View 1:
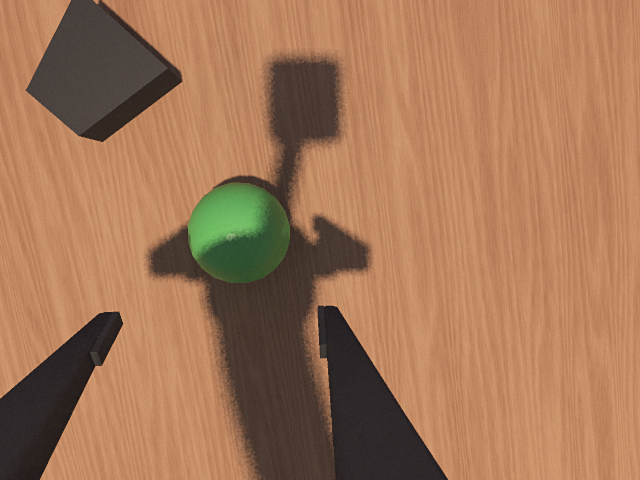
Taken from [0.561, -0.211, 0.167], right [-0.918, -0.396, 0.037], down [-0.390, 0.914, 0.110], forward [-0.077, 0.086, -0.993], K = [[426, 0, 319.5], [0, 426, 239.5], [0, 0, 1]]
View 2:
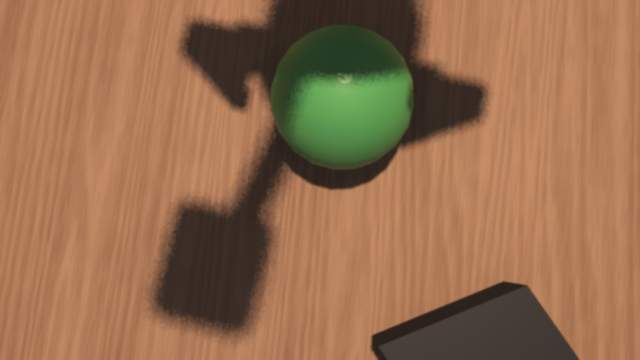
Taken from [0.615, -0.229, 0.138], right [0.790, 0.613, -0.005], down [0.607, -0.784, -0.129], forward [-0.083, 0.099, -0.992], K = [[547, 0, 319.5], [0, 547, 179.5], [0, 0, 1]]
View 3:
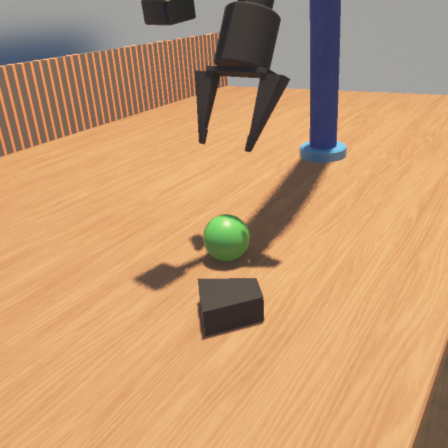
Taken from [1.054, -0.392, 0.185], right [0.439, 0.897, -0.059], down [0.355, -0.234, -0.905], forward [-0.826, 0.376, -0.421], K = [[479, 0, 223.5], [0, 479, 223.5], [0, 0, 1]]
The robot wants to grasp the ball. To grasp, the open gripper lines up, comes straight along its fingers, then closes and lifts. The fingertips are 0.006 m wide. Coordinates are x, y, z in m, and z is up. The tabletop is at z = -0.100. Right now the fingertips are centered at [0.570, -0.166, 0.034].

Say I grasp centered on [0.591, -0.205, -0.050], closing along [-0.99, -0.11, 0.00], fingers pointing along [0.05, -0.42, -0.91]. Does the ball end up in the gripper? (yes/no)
no
